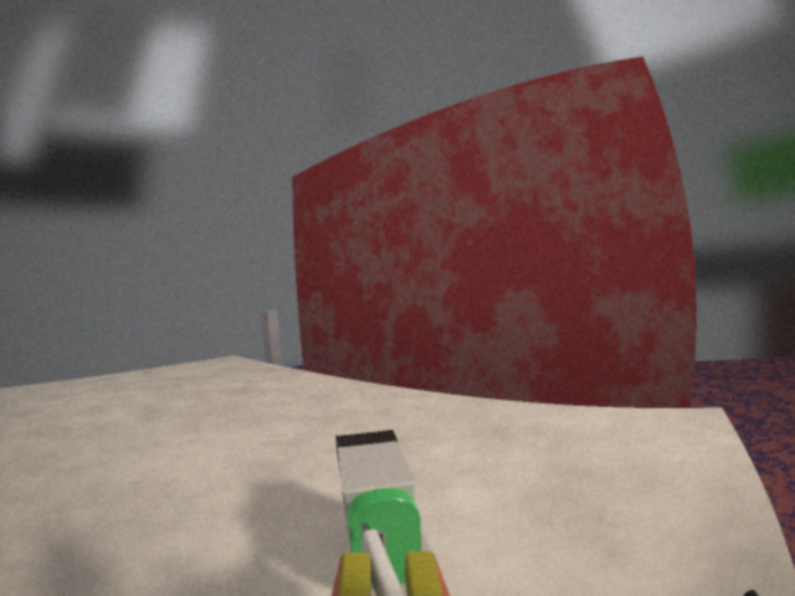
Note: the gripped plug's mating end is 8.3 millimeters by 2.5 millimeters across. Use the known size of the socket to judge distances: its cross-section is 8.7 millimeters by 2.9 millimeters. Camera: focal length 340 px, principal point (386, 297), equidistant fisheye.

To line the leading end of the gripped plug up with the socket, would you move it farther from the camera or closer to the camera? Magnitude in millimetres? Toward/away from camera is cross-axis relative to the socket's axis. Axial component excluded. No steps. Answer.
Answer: Farther, 10.5 mm
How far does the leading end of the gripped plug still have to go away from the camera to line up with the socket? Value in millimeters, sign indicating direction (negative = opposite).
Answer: +10.5
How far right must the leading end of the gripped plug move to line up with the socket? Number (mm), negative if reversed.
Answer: +4.2
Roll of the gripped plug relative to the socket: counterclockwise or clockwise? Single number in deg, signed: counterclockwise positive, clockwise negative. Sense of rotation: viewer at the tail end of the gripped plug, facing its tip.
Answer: -4.1
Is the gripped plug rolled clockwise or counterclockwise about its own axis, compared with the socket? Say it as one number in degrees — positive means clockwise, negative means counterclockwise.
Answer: +4.1
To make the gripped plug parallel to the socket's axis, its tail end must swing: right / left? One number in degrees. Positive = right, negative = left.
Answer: -6.1
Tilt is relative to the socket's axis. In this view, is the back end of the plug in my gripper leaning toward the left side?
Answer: No
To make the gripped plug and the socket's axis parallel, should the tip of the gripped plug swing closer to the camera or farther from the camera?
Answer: Farther
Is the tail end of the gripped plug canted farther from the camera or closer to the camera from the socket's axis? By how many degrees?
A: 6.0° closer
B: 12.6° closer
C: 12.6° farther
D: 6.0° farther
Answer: D
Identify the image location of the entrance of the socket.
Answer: (379, 541)
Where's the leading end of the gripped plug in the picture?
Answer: (364, 530)
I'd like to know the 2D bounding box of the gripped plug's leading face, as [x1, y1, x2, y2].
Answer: [361, 522, 368, 538]
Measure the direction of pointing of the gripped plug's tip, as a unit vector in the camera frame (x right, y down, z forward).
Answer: [-0.28, -0.09, 0.96]
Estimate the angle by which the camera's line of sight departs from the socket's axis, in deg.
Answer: 41.8°
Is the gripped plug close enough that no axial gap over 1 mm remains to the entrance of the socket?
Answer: No
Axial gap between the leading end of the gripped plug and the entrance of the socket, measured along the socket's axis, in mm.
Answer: 4.6 mm
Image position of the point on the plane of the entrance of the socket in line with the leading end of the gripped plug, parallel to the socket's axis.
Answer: (363, 522)
